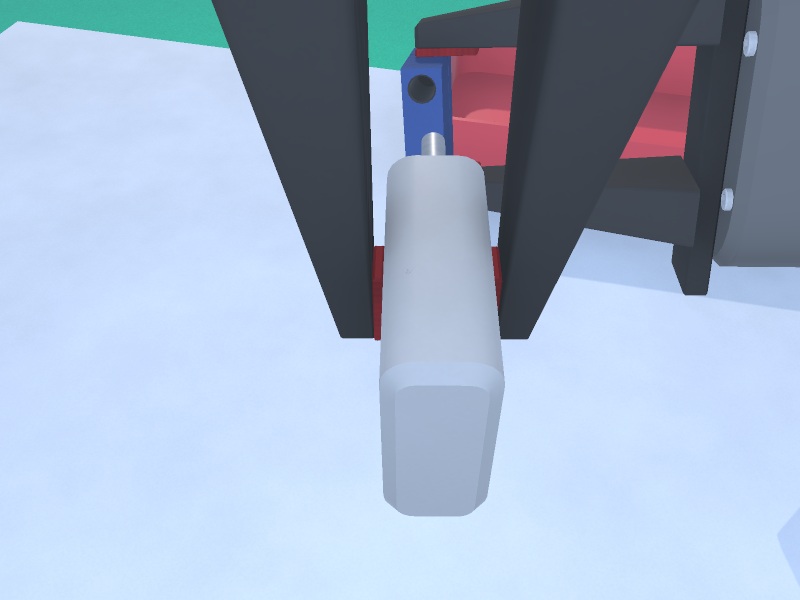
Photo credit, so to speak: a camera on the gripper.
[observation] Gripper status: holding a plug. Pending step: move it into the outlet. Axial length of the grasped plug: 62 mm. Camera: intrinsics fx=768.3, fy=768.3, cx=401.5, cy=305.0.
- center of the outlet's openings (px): [423, 130]
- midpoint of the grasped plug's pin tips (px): [431, 181]
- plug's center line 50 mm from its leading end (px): [436, 390]
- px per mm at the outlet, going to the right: 4.3
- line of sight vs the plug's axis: 38°
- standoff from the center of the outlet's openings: 32.2 mm
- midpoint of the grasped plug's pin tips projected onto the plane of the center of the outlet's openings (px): [445, 134]
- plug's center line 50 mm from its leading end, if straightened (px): [394, 303]
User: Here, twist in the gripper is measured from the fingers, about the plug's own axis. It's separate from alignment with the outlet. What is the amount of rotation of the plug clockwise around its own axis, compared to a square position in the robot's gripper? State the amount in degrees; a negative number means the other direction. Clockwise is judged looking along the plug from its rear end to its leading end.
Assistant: 0
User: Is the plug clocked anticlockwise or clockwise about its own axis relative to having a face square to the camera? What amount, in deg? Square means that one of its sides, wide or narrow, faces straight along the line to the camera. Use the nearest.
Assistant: clockwise, 3°
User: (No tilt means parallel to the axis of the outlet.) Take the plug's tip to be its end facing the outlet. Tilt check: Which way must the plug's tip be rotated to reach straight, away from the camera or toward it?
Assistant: The tip must be rotated 16° away from the camera.
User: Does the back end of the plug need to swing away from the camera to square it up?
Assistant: No
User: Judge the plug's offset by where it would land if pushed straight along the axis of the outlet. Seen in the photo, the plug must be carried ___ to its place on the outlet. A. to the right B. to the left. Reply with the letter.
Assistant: B
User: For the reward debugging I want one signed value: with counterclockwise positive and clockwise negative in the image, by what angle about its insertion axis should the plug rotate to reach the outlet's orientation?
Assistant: 5°
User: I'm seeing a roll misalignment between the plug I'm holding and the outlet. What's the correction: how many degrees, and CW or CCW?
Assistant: 5° CCW
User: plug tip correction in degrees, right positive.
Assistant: 12
